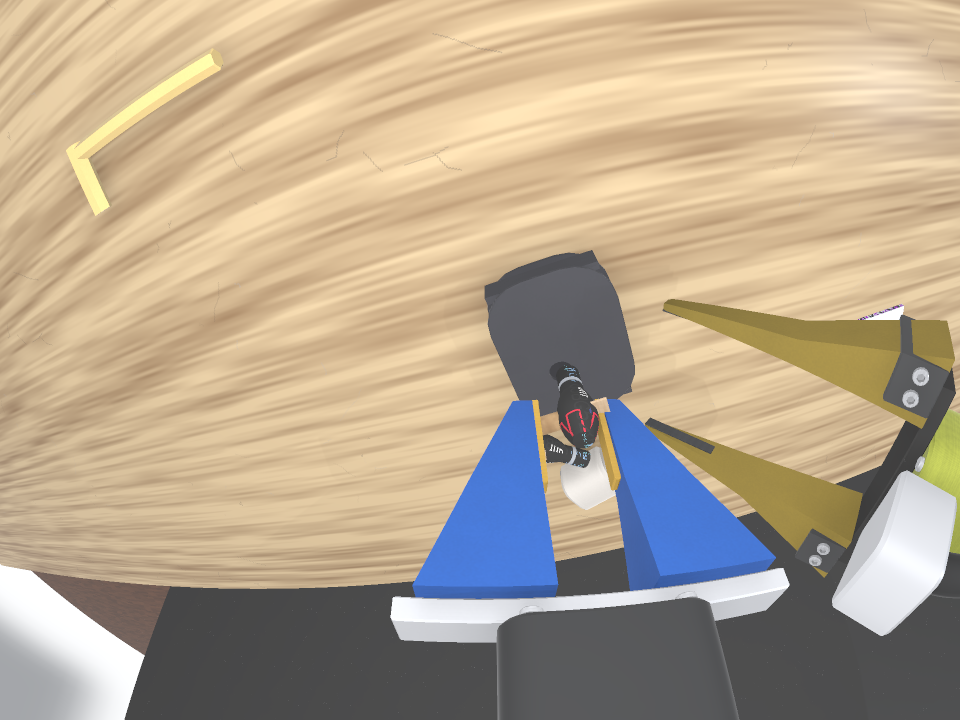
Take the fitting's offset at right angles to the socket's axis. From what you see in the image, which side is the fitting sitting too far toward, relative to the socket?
The right

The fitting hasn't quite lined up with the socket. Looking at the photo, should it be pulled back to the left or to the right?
It should be pulled back to the left.

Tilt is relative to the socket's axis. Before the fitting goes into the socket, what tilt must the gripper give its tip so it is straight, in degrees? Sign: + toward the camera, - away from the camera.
+3.3°

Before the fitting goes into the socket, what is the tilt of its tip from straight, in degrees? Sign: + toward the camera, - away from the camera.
-3.3°

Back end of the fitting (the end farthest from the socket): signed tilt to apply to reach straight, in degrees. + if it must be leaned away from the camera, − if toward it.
3.3°

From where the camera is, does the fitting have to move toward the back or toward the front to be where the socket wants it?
back

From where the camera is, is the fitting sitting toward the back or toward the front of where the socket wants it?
front

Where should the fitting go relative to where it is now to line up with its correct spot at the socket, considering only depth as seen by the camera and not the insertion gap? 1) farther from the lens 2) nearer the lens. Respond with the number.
1
